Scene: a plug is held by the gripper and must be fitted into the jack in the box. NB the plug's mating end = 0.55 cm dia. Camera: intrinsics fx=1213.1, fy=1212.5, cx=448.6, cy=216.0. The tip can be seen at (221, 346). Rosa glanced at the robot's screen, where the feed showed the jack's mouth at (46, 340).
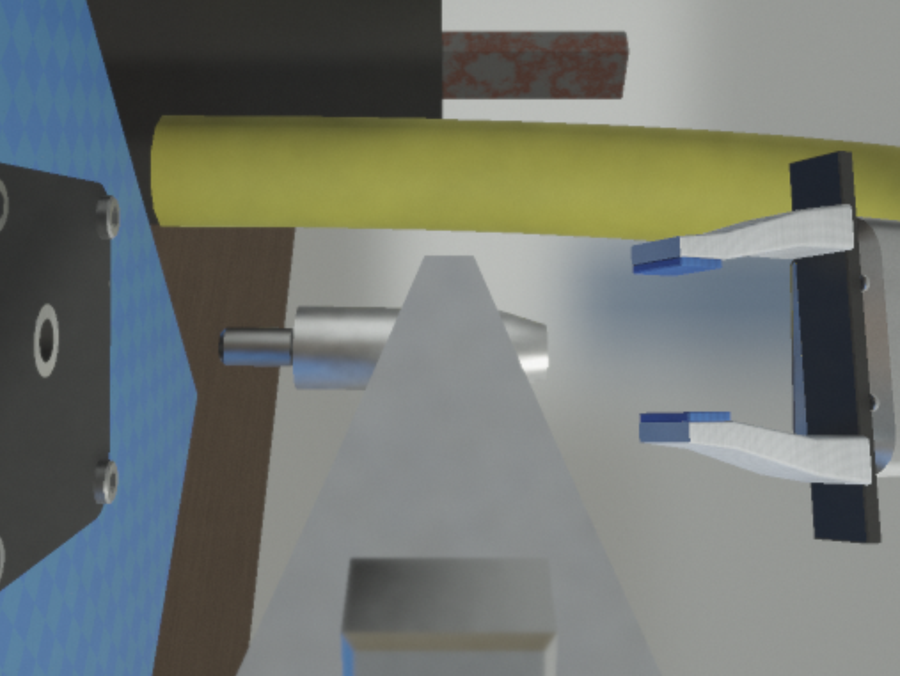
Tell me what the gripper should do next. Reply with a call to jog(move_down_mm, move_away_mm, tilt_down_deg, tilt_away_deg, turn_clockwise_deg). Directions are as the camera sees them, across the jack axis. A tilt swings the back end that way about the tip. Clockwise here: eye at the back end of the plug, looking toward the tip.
jog(-0.8, -6.0, -1, 0, 0)

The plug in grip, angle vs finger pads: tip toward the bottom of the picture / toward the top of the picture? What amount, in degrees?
1° up

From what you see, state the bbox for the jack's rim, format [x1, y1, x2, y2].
[39, 318, 53, 362]

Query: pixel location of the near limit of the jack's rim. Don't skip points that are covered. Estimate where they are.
(39, 340)

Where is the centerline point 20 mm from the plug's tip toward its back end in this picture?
(360, 348)

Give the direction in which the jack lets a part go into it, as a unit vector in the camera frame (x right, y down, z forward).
[-1.00, 0.00, 0.00]

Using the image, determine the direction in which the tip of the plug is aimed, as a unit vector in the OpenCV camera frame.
[-1.00, -0.02, -0.01]

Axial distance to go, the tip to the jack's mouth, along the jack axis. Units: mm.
23 mm

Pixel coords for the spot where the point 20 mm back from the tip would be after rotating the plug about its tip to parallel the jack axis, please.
(360, 346)

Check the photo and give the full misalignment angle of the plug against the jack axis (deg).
1
